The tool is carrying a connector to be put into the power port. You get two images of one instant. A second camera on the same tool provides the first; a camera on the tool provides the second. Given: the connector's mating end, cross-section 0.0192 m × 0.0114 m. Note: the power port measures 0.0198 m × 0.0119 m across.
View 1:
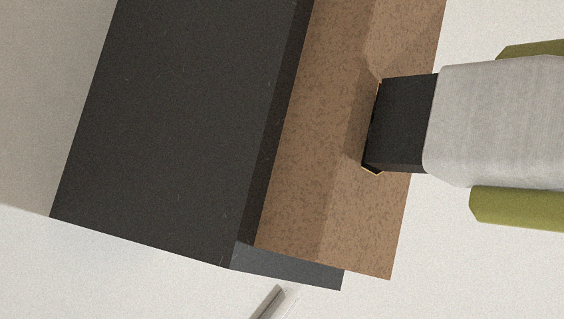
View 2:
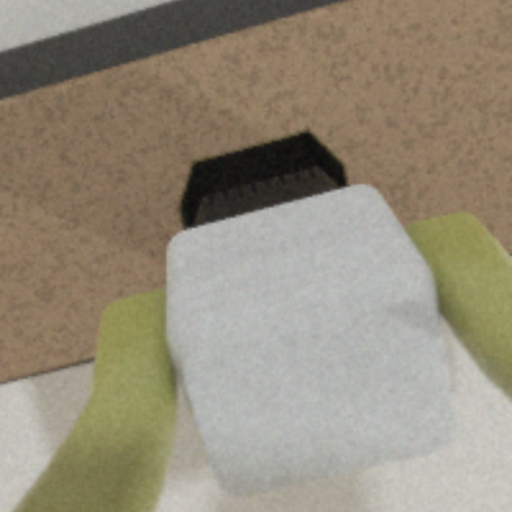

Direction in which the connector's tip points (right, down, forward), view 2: [-0.01, -0.47, 0.89]
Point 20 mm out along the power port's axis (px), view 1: [467, 135]
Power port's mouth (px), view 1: [382, 132]
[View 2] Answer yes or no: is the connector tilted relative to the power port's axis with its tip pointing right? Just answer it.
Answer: No
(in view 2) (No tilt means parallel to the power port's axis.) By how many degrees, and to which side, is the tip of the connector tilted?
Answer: 2° to the left
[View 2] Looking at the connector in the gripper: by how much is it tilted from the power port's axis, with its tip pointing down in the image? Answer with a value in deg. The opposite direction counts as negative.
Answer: -8
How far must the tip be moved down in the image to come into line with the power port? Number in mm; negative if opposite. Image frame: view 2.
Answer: -3.0
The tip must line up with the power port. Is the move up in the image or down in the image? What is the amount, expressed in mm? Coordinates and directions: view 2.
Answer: Up, 3.0 mm
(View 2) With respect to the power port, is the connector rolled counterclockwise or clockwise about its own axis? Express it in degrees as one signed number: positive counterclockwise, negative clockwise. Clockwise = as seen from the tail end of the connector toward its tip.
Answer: 0
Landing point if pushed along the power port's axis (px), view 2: [269, 221]
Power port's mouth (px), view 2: [262, 196]
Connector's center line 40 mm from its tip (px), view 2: [320, 398]
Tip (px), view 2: [270, 226]
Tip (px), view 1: [387, 128]
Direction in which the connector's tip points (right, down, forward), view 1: [-0.67, -0.03, 0.74]
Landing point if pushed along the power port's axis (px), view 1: [376, 128]
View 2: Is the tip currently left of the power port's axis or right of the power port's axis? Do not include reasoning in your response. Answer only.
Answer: Right
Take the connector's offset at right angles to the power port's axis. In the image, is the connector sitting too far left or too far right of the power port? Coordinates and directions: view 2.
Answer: Right
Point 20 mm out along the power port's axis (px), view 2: [274, 232]
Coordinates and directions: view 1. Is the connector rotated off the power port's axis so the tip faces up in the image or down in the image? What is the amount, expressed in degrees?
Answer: Down, 2°
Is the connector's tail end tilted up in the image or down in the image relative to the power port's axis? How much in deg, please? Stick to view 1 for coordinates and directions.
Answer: Up, 2°
